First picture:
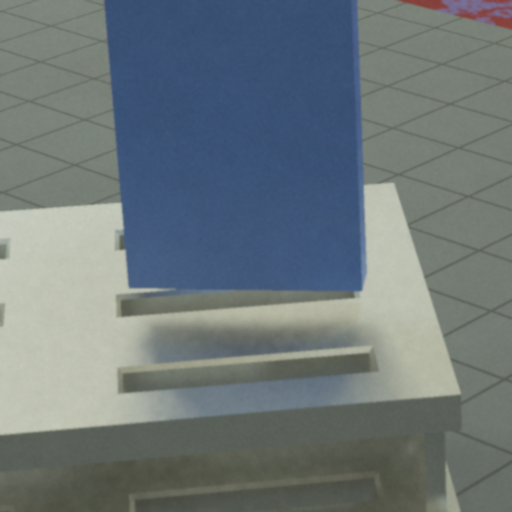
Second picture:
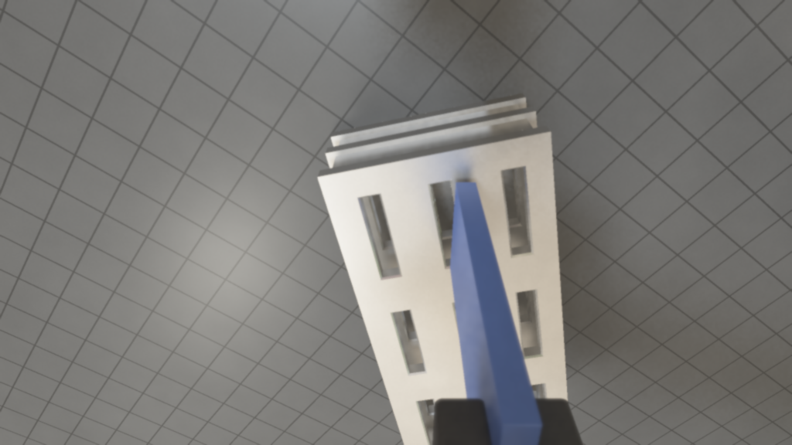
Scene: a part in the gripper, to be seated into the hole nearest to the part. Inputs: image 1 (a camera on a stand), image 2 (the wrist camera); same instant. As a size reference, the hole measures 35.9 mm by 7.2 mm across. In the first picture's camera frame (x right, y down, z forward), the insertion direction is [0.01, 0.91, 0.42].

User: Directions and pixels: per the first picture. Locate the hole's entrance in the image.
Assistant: [237, 296]
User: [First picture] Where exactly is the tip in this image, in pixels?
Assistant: [248, 281]
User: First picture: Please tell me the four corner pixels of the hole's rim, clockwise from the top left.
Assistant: [120, 295], [351, 277], [355, 296], [120, 315]
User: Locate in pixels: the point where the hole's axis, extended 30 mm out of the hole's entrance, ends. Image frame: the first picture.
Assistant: [225, 114]
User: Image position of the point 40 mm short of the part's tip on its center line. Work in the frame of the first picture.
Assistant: [233, 29]
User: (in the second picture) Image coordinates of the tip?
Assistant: [462, 227]
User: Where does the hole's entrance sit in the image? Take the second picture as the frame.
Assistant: [448, 226]
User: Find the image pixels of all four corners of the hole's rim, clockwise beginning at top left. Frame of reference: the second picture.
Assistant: [430, 185], [450, 181], [465, 264], [446, 267]
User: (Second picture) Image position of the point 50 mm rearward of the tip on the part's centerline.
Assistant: [479, 322]
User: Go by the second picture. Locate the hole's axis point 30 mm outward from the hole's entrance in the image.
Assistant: [456, 275]
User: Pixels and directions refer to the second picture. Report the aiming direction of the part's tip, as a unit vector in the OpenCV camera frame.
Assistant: [0.02, -0.50, 0.86]
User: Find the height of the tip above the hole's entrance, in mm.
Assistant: 4.6 mm
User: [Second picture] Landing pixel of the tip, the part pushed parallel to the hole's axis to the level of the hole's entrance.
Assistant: [460, 220]
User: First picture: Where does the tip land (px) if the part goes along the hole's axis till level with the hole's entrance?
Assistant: [250, 308]
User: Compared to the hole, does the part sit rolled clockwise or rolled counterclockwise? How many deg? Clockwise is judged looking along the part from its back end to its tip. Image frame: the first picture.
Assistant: Clockwise, 12°
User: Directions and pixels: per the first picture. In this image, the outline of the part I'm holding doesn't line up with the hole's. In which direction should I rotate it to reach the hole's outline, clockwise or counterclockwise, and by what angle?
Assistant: Counterclockwise, 12°.
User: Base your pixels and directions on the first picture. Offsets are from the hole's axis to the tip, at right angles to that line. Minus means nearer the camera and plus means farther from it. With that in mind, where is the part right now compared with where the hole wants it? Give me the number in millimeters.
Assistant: -4.8 mm
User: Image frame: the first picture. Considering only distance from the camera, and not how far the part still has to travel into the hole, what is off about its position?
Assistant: It is too close to the camera
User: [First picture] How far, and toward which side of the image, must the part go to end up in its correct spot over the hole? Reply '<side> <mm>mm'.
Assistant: left 1.8mm
